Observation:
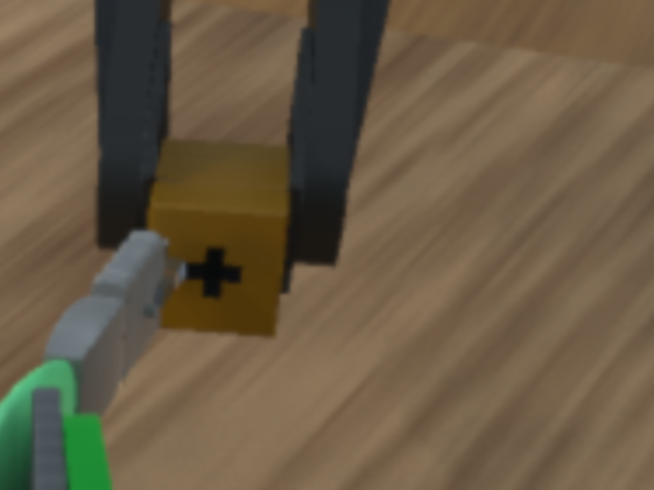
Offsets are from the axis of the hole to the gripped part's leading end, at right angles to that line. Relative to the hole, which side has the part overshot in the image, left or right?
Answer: Left

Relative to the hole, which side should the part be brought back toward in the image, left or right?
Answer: Right

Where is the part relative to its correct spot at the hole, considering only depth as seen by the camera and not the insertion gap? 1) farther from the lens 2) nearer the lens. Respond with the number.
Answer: 2

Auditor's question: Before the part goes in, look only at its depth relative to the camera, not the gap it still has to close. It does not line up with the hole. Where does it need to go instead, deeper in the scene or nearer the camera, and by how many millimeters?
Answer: Deeper in the scene, 1.3 mm

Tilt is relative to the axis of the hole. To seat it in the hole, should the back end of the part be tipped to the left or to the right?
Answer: right

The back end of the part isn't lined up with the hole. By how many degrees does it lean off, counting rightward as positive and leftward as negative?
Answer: -12°
